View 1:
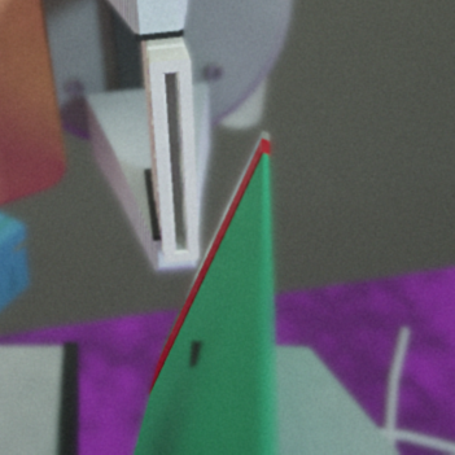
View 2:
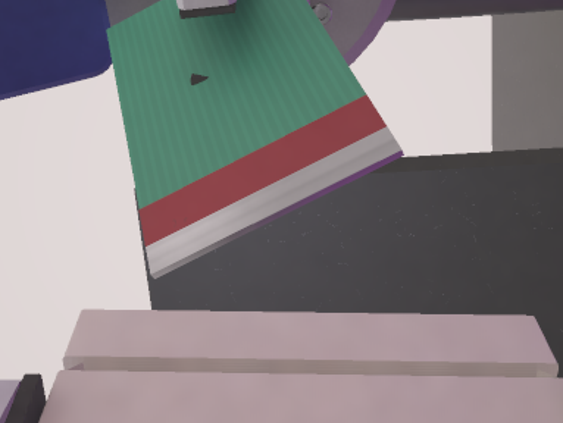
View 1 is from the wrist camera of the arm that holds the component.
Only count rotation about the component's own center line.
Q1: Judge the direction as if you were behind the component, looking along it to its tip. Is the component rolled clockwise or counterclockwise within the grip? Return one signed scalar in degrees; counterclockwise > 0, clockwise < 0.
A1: -20
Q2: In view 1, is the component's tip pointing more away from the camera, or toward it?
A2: away
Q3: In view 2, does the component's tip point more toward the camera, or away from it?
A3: toward
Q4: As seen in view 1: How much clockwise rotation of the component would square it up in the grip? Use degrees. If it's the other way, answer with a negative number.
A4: -20
